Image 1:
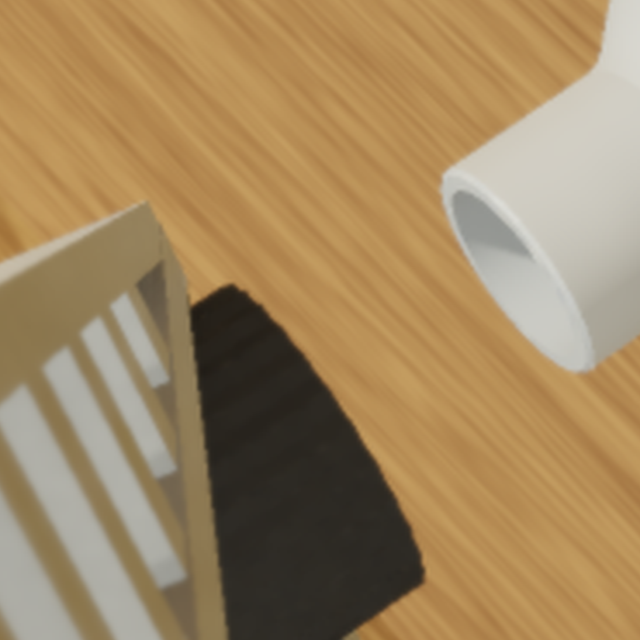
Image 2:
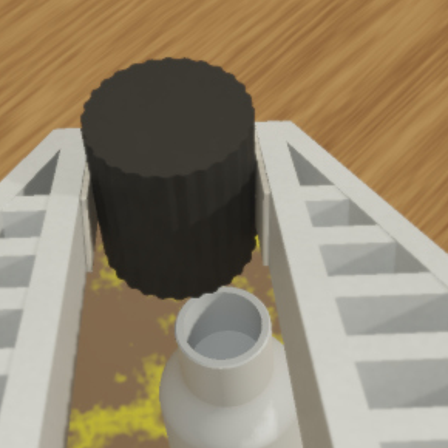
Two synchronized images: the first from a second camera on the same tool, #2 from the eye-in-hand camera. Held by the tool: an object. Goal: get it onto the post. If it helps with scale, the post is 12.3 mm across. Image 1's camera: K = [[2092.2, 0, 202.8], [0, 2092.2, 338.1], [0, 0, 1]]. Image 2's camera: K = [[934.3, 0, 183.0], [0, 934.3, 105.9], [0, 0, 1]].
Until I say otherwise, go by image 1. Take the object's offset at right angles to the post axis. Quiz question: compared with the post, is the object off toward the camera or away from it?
Away from it
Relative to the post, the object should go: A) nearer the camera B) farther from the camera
A
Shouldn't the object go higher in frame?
Yes
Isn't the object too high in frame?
No
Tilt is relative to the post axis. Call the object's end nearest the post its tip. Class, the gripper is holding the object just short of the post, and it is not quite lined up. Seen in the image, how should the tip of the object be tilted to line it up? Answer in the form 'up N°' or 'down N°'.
up 2°
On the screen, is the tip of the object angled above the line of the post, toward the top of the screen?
No
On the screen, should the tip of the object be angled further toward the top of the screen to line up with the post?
Yes
